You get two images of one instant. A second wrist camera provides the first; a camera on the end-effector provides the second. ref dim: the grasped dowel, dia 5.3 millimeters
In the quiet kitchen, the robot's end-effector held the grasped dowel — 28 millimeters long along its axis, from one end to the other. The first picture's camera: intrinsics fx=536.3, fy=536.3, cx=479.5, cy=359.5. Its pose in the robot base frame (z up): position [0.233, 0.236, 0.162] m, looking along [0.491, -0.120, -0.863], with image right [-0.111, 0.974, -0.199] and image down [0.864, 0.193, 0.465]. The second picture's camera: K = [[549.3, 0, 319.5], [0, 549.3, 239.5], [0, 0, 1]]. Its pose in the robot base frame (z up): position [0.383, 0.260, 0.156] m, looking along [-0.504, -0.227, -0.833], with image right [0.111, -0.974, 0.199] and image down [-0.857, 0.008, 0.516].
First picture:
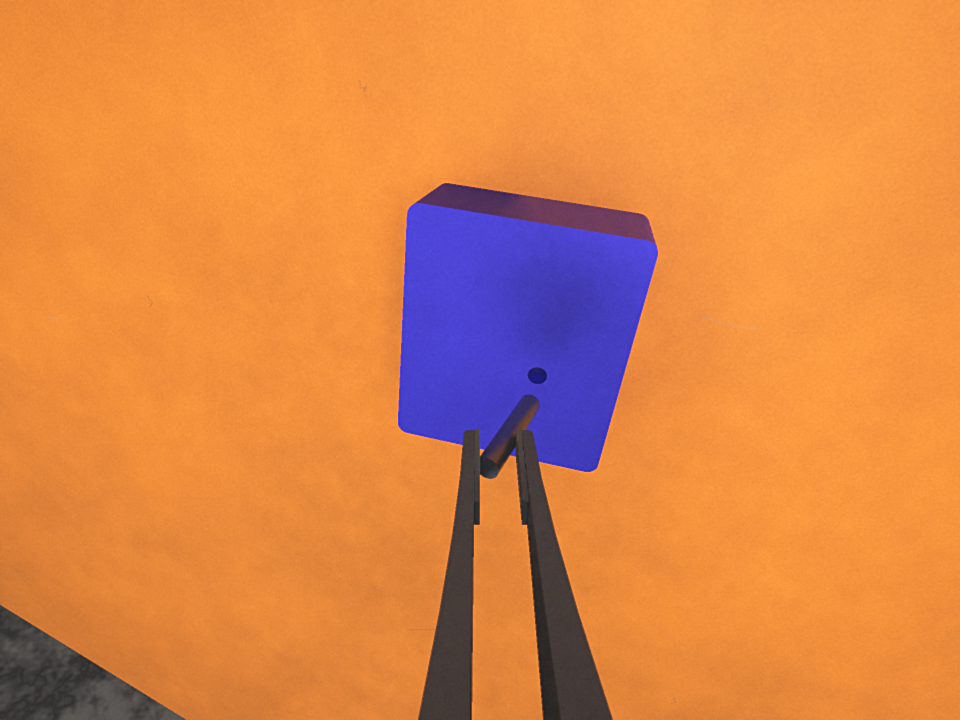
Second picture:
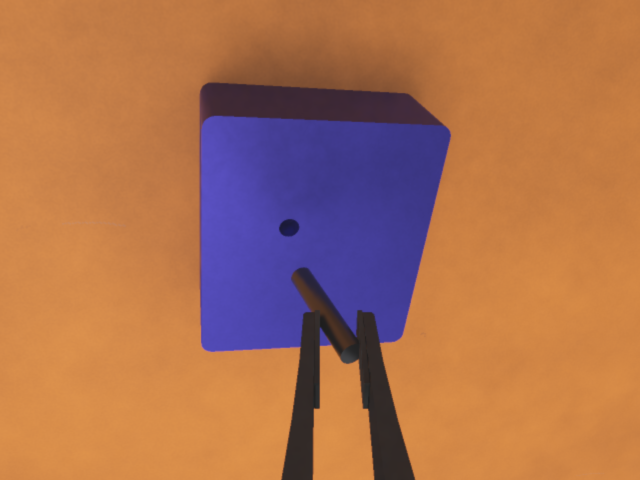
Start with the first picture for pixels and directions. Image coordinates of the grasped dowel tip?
(530, 403)
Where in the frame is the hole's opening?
(537, 375)
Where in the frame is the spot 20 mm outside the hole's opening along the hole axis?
(528, 414)
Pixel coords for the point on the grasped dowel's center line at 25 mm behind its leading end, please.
(493, 459)
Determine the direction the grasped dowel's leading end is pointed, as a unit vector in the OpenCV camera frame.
[0.39, -0.41, 0.82]
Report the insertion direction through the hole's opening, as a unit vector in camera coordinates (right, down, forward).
[0.20, -0.46, 0.86]
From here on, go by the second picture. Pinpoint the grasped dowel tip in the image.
(301, 276)
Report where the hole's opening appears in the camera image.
(289, 227)
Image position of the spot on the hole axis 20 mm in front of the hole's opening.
(301, 269)
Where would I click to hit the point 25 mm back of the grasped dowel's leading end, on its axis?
(344, 342)
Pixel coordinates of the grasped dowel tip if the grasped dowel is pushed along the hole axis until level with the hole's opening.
(289, 236)
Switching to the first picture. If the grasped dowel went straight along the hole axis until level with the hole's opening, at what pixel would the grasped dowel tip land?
(538, 367)
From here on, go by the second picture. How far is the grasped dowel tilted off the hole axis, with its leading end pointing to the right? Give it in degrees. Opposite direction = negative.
-11
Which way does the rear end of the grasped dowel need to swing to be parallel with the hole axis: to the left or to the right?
Left
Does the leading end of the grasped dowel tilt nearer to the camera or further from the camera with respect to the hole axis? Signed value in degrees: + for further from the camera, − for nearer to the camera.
-4
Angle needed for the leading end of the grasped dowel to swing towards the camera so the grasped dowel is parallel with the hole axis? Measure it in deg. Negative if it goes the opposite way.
-4
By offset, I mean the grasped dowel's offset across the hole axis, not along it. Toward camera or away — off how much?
2.6 mm away from the camera.
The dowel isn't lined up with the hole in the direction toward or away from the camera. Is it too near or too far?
Too far
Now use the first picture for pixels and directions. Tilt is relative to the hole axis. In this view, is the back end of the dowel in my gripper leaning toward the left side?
Yes
